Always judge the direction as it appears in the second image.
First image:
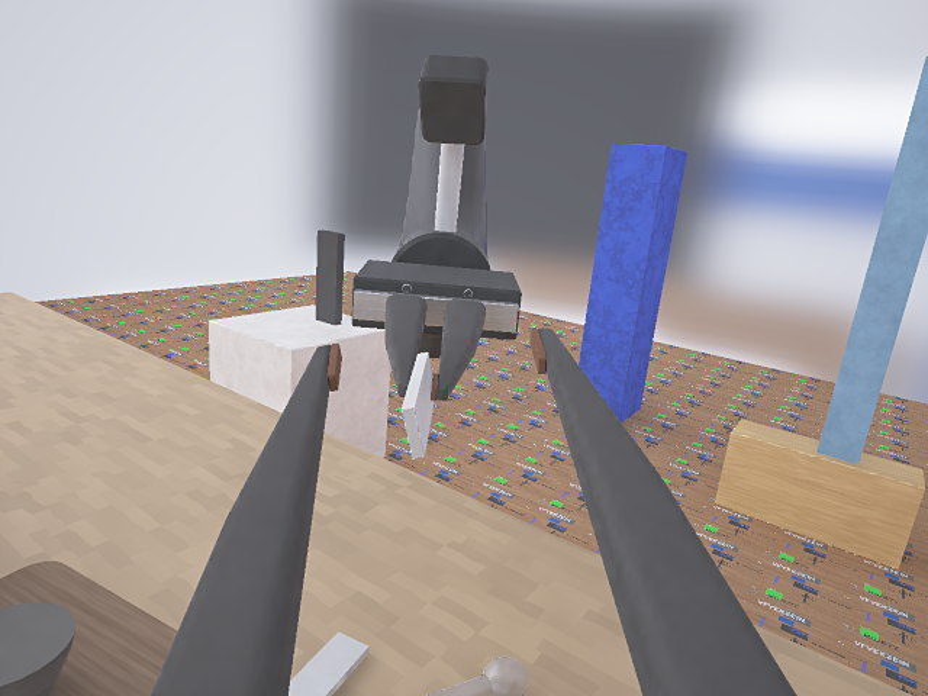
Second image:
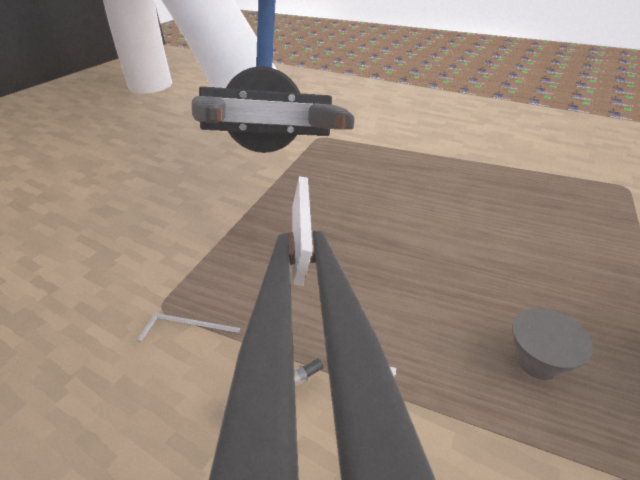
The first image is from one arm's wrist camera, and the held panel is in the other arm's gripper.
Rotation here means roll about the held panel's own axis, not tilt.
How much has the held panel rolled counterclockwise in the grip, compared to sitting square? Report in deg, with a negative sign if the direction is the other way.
-15
